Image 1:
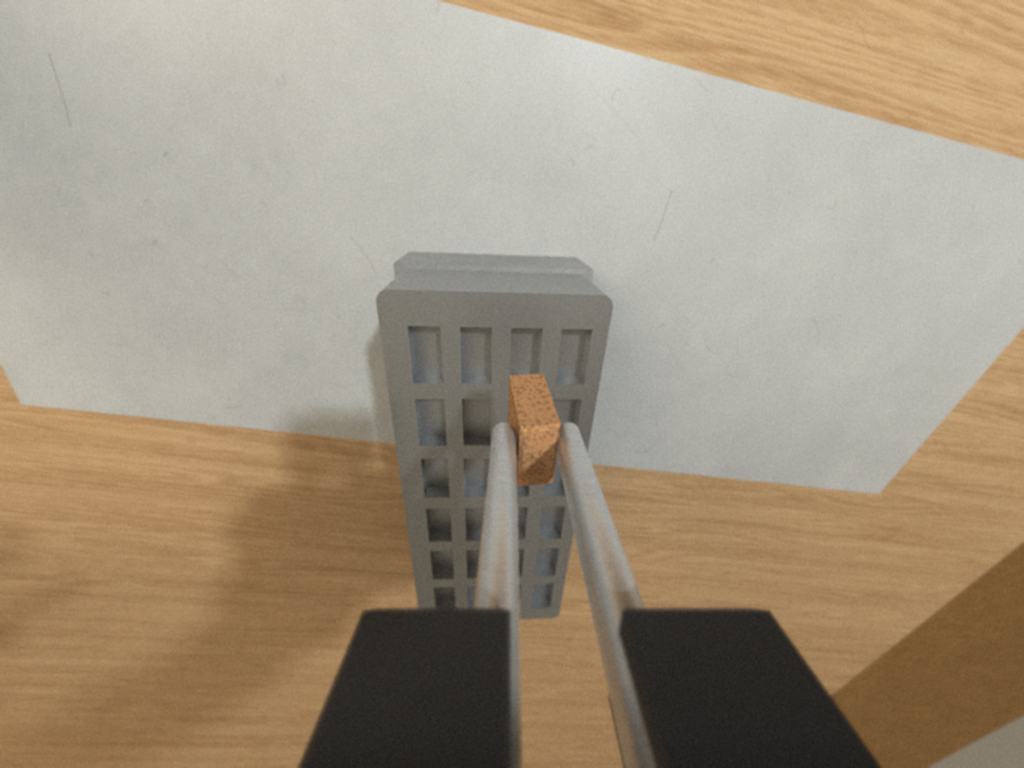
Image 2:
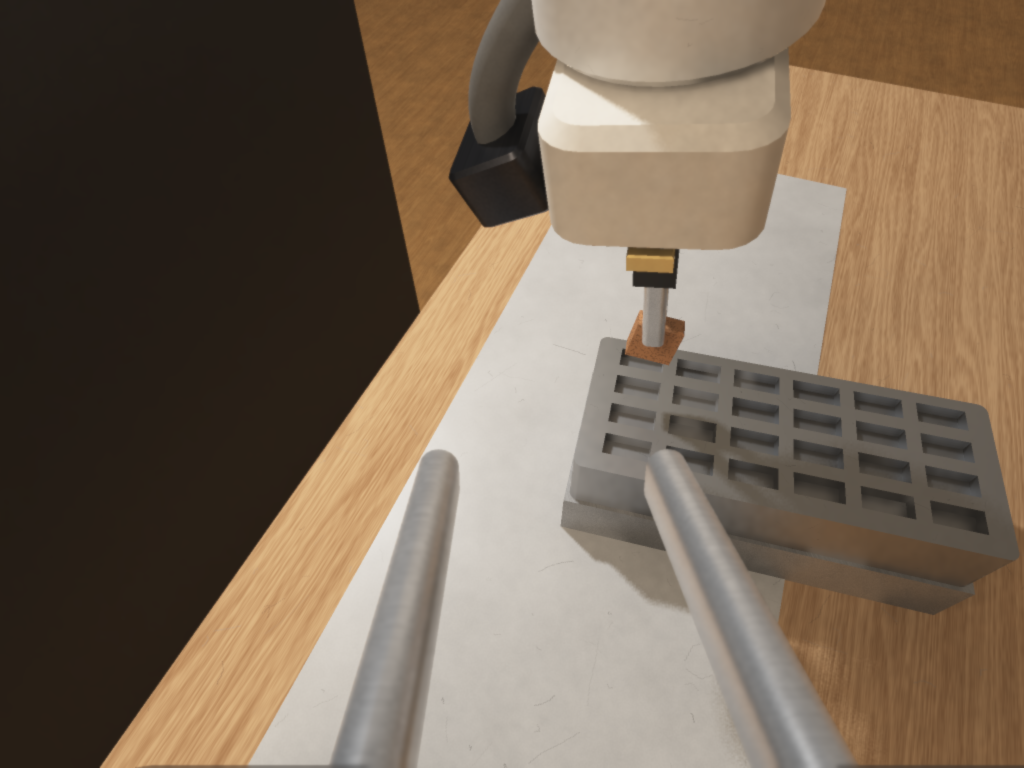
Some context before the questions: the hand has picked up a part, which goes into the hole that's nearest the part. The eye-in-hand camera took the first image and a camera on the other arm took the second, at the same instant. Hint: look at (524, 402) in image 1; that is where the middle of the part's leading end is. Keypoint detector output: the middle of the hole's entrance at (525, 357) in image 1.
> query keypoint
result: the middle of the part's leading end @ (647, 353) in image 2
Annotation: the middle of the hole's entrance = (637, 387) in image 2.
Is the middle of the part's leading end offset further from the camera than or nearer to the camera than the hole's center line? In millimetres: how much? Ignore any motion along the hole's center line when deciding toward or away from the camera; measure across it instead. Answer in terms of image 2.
3.1 mm nearer
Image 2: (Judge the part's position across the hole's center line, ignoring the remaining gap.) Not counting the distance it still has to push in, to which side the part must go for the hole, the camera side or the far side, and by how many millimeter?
To the far side, 3.1 mm.
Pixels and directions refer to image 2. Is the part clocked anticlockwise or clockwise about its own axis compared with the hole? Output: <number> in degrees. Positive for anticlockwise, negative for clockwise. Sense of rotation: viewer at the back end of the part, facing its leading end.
2
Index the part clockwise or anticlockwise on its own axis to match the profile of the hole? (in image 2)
clockwise
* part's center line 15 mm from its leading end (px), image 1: (533, 440)
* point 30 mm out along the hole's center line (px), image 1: (535, 399)
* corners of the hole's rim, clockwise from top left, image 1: (511, 327), (542, 328), (538, 384), (509, 384)
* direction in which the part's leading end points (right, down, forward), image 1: [-0.13, -0.59, 0.80]
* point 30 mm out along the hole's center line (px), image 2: (647, 349)
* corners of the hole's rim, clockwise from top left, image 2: (617, 374), (660, 383), (658, 400), (613, 391)
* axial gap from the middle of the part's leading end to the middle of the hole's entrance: 30.9 mm
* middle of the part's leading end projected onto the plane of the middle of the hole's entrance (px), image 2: (636, 392)
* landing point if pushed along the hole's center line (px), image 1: (516, 357)
